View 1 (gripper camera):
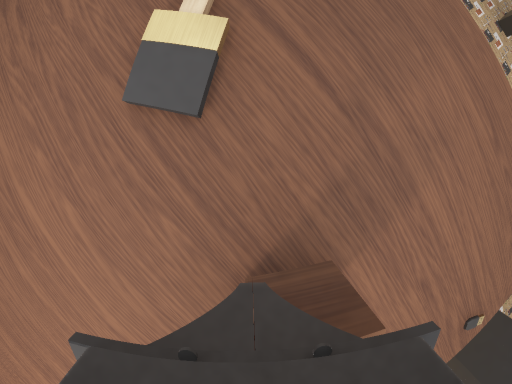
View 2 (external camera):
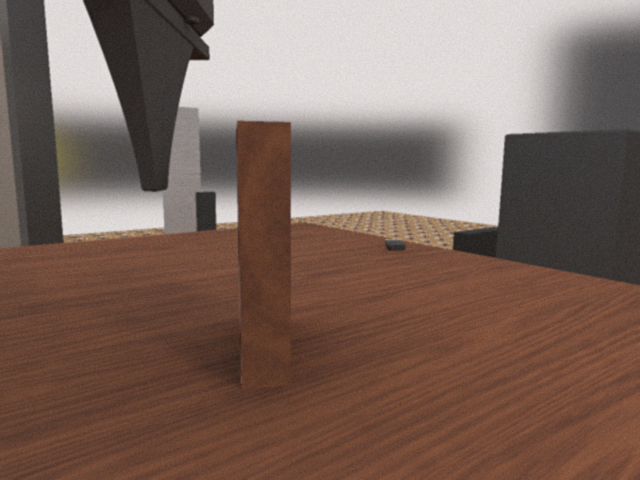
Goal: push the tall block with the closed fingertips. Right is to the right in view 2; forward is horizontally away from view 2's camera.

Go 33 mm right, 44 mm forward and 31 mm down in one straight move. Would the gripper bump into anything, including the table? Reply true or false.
true
